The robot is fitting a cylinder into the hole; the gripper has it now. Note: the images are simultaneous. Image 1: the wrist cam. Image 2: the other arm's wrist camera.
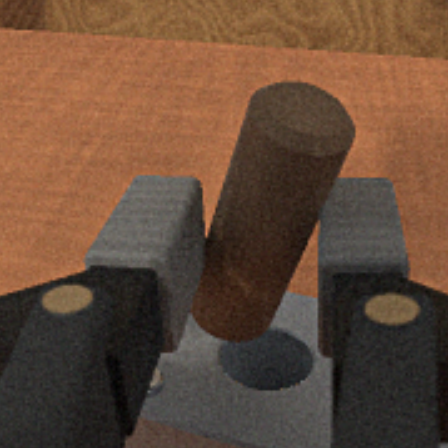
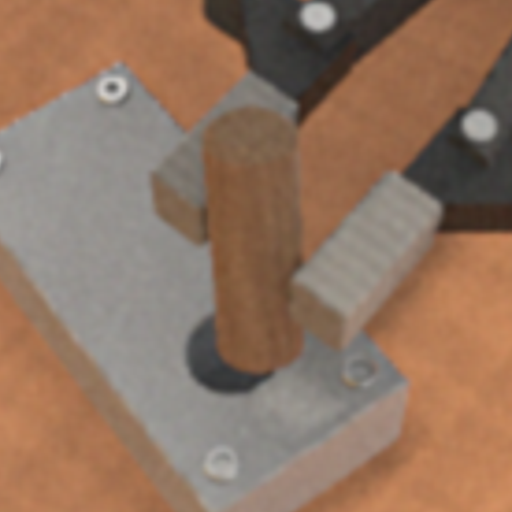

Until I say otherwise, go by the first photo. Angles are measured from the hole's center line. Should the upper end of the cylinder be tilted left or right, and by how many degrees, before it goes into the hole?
Left, 13 degrees
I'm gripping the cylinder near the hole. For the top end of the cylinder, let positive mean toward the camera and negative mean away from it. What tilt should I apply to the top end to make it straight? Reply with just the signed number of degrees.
-15
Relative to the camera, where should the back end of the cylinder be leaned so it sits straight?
Away from the camera
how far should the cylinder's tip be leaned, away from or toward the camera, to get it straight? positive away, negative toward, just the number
-15°
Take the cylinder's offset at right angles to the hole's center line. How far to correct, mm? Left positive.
-5.7 mm
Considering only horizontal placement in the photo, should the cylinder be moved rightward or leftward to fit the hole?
It should be moved rightward.
